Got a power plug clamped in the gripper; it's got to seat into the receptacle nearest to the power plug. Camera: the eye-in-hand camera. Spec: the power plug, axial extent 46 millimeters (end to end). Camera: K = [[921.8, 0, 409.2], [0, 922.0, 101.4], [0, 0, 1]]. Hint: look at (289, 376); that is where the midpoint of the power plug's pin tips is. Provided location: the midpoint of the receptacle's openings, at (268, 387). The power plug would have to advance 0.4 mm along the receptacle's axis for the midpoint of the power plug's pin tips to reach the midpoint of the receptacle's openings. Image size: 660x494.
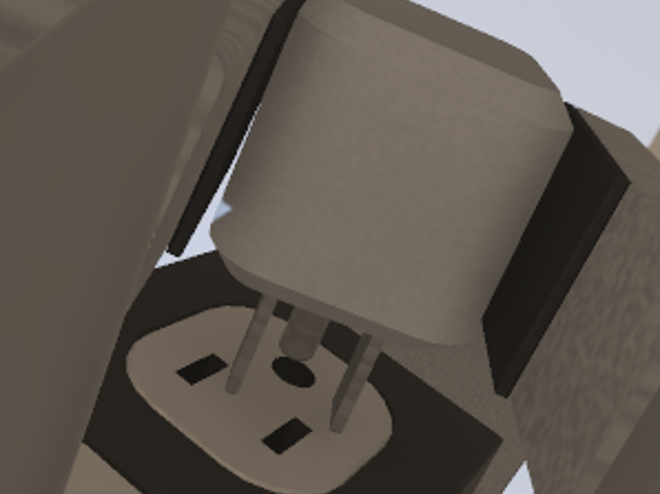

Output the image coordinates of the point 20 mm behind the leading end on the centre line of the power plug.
(353, 234)
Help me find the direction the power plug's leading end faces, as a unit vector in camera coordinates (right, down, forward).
[-0.40, 0.89, 0.21]
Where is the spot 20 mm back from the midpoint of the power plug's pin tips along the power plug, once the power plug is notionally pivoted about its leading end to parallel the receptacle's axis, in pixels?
(359, 238)
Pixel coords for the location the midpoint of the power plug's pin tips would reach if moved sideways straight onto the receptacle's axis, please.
(269, 384)
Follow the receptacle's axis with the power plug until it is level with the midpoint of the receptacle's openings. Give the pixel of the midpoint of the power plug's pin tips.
(288, 379)
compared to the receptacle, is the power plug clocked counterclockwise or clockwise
counterclockwise
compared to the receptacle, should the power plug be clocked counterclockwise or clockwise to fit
clockwise
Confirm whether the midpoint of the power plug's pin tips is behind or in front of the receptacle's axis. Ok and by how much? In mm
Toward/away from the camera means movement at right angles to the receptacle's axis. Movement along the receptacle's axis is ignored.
Behind, 3.5 mm
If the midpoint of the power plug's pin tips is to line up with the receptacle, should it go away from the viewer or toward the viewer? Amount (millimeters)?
Toward, 3.5 mm
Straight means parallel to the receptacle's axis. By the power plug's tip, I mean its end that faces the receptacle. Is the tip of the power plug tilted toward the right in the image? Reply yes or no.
yes
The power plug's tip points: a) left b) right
b
